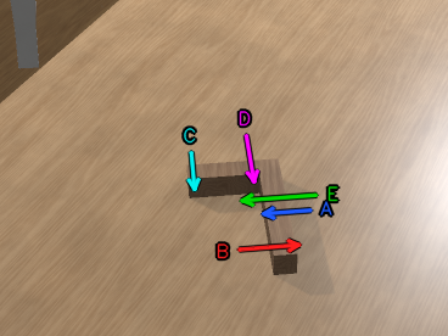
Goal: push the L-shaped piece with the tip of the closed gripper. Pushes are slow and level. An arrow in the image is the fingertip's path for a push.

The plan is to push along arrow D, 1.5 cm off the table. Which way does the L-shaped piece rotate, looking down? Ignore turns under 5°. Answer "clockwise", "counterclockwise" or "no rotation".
no rotation
